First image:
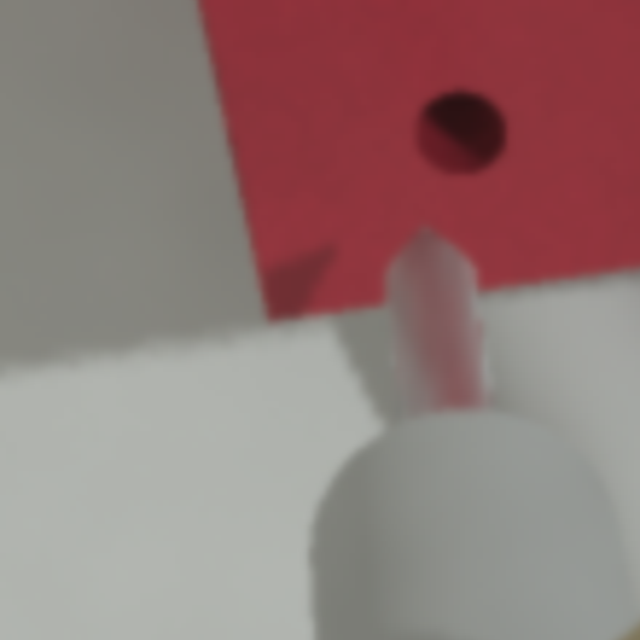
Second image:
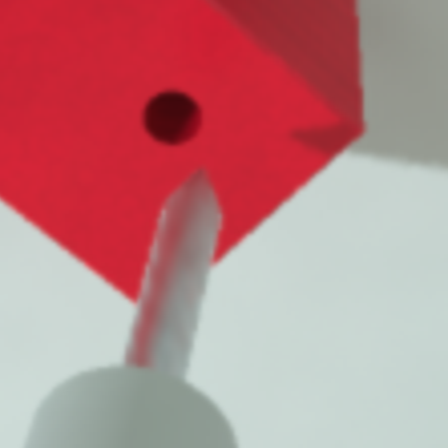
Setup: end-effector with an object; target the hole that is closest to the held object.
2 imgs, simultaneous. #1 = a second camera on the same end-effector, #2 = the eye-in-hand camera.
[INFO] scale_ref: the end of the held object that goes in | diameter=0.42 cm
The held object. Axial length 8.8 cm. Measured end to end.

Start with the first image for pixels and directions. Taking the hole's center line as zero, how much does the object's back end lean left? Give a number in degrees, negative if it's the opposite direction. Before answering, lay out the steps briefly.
Leading end at (423, 231)
30 mm back along its center line: (460, 512)
If it were straight, that would be at (413, 551)
The difference has a component of 45.8 px right
At about 24.2 px/mm, that's 45.8 / 24.2 = 1.9 mm
Its back end leans asin(1.9 / 30) = 4° that way, so its leading end points left
So: -4
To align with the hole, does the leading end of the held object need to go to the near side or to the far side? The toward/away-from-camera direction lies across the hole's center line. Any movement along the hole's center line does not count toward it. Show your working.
The first image: leading end at (423, 231), hole at (461, 133)
The second image: leading end at (202, 170), hole at (172, 118)
Let g be the gap along the axis, d the offset away from the first image's camera, and s the offset to the right in the first image
s ≈ -1.7 mm
In the first image it looks 4.7 mm out along the axis: 0.42 g + 0.91 d + 0.01 s = 4.7
In the second image it looks 3.5 mm out along the axis: 0.49 g - 0.58 d - 0.65 s = 3.5
Solving: g = 7.1 mm, d = 1.9 mm
So: near side
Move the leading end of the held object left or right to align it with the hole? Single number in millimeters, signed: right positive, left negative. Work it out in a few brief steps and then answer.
Leading end at (423, 231), hole at (461, 133)
Gap along the axis ≈ 7.1 mm
Pushed straight in, it lands at (425, 167)
Its miss has a component of 34.5 px left
Scale that way ≈ 20.26 px/mm
Offset = 34.5 / 20.26 = 1.7 mm
So: +1.7
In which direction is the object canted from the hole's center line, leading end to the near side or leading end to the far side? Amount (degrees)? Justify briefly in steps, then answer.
If it were straight, the object would be seen about 26° from end-on
It's seen about 23° from end-on
Its back end leans 26 - 23 = 3° to the near side, so its leading end points to the far side
So: far side, 3°
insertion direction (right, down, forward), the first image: [-0.01, -0.53, 0.85]
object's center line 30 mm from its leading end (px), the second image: (141, 418)
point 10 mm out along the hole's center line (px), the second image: (165, 187)
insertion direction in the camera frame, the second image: [0.07, -0.66, 0.75]
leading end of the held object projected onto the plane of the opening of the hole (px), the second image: (206, 121)
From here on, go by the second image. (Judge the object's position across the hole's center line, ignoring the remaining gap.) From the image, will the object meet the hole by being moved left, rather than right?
Yes
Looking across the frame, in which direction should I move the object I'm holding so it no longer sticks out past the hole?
To the left.
